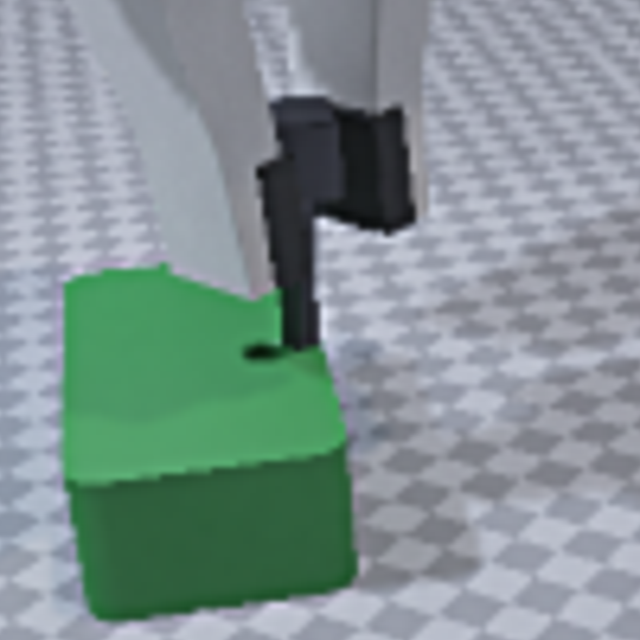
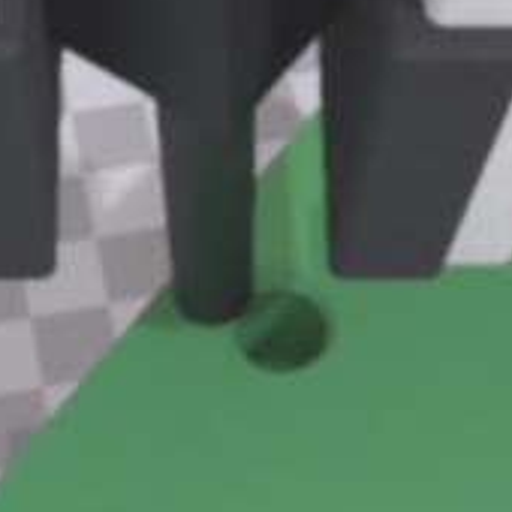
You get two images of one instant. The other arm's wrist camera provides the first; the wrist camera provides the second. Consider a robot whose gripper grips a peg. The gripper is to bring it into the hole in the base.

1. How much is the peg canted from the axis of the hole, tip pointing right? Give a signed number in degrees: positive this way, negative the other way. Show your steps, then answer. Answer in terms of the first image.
Tip at (300, 342)
30 mm back along its center line: (294, 173)
If it were straight, that would be at (284, 174)
The difference has a component of 9.6 px right
At about 6.28 px/mm, that's 9.6 / 6.28 = 1.5 mm
Its back end leans asin(1.5 / 30) = 3° that way, so its tip points left
=> -3
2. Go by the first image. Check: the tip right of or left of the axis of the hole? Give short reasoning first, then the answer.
Tip at (300, 342), hole at (266, 350)
Gap along the axis ≈ 0.3 mm
Pushed straight in, it lands at (300, 343)
Its miss has a component of 35.0 px right
Scale that way ≈ 5.99 px/mm
Offset = 35.0 / 5.99 = 5.8 mm
=> Right
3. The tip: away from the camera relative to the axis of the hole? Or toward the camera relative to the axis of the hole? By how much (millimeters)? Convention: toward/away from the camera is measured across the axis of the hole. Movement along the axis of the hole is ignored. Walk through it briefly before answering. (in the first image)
The first image: tip at (300, 342), hole at (266, 350)
The second image: tip at (213, 291), hole at (280, 324)
Let g be the gap along the axis, d the offset away from the first image's camera, and s the offset to the right in the first image
s ≈ 5.8 mm
In the first image it looks 0.8 mm out along the axis: 0.89 g + 0.45 d = 0.8
In the second image it looks 1.9 mm out along the axis: 0.52 g - 0.72 d + 0.45 s = 1.9
Solving: g = 0.3 mm, d = 1.2 mm
=> 1.2 mm away
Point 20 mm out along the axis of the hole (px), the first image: (254, 240)
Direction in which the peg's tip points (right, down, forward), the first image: [-0.01, 0.87, 0.49]
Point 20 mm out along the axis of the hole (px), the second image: (304, 152)
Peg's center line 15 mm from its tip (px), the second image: (207, 160)
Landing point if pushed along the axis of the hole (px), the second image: (213, 293)
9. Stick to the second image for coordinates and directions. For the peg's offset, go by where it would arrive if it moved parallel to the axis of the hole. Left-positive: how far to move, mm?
-5.5 mm
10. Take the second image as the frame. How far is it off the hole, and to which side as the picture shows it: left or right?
5.5 mm to the left
